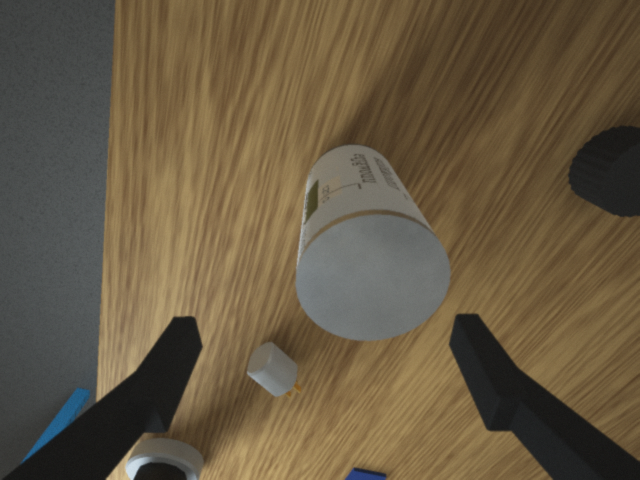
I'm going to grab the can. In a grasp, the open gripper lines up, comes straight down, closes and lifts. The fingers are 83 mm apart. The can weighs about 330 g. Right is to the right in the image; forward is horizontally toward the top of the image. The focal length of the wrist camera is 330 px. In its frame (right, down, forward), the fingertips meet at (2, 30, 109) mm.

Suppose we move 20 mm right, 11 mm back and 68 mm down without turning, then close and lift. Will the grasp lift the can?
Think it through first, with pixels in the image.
Open fingertips: (283, 255) and (441, 253)
Their height above the table: 88 mm
Way in: clear.
The fingers overlap it by 34 mm from their tips.
Width at the pads: 65 mm
Once gripped, the pads press on it head-on.
Weight: about 330 g
Center of mass: (358, 223), 5 mm horizontally from the middle of where it's gripped
The pads can hold that.
Answer: Yes
